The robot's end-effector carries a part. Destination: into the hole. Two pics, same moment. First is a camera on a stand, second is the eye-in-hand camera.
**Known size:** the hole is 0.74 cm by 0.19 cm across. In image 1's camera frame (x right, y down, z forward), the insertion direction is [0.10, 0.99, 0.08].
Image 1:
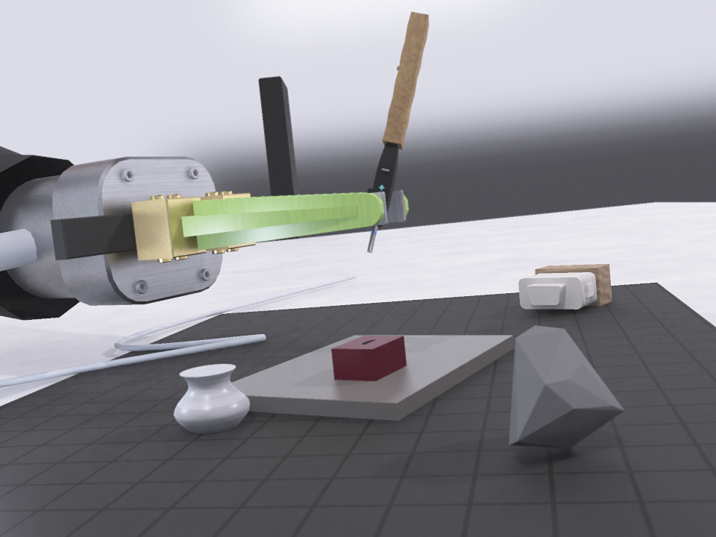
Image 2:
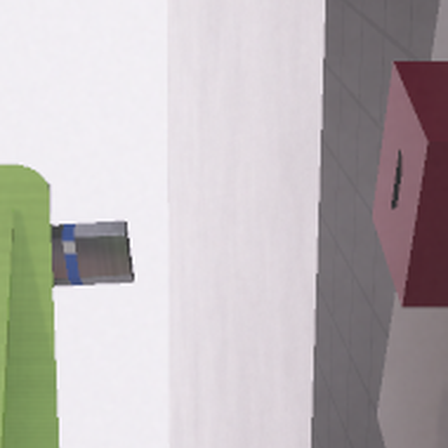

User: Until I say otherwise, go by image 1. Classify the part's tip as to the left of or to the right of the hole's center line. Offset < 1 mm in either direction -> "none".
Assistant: Right
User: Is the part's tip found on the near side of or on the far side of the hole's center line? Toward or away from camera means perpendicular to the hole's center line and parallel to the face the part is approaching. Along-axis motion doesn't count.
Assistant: Far side
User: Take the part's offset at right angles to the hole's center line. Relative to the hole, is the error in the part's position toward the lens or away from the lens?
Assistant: Away from the lens
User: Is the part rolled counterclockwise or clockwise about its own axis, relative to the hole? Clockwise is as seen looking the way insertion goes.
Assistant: Counterclockwise
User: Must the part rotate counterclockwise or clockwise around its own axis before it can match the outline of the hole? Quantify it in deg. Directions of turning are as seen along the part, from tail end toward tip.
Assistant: Clockwise, 24°
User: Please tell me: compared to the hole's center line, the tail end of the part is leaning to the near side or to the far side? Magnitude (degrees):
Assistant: Far side, 6°
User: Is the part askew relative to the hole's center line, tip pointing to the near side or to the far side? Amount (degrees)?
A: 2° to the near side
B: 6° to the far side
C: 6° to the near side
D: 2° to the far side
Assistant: C
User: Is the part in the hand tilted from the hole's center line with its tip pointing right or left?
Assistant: Left
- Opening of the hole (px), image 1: (368, 342)
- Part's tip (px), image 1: (369, 252)
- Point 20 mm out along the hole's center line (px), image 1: (361, 277)
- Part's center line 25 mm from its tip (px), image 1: (386, 174)
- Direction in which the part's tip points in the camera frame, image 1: [-0.21, 0.98, -0.02]
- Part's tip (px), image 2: (129, 253)
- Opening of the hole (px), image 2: (397, 182)
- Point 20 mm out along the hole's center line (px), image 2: (199, 183)
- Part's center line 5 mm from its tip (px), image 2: (83, 255)
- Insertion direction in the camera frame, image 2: [1.00, 0.00, 0.00]
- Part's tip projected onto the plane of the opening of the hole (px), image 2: (390, 252)
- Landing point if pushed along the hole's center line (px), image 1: (377, 336)
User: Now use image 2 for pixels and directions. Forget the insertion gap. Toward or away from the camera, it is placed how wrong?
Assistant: Too far away from the camera
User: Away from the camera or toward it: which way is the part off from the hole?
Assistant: away
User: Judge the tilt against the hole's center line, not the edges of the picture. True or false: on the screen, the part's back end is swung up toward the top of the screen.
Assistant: False
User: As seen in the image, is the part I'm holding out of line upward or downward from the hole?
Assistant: downward
